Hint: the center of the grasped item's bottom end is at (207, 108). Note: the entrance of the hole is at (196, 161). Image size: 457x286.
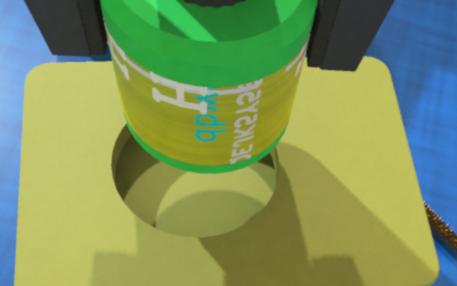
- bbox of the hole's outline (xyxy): [111, 93, 278, 237]
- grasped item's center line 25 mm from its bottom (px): (209, 2)
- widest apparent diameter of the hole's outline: 167 px
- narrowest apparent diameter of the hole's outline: 143 px
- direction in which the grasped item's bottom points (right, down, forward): [-0.11, 0.39, 0.91]
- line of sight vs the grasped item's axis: 37°
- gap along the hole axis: 11 mm
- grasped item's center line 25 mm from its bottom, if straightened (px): (209, 2)
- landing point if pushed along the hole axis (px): (207, 142)
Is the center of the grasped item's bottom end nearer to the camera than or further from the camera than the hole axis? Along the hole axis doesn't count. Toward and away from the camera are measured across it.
further
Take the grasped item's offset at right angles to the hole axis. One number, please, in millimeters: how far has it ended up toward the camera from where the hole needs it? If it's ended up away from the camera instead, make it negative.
-5 mm
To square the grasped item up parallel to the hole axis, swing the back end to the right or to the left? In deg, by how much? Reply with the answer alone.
0°
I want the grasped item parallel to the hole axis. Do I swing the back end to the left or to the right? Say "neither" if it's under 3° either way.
neither
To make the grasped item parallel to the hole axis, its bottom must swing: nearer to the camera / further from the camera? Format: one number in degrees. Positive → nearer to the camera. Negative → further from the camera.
0
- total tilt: 0°
